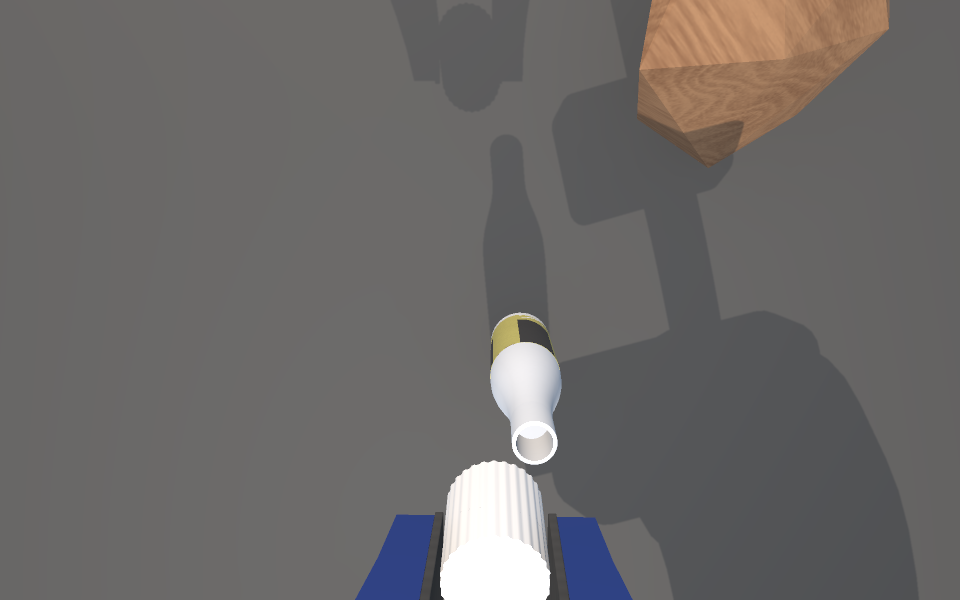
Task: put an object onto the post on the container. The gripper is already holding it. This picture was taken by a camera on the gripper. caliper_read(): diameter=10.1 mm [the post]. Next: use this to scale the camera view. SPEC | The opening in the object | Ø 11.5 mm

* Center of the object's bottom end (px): (494, 502)
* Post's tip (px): (534, 443)
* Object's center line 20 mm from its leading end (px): (495, 573)
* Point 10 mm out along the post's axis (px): (537, 460)
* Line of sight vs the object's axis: 32.4°
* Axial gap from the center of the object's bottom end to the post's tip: 30.5 mm
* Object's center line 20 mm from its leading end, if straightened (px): (494, 559)

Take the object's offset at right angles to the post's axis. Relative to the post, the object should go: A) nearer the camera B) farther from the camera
B

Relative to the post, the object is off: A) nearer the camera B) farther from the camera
A

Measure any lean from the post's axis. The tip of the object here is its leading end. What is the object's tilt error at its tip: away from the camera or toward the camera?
The tip is off by 7.4° toward the camera.
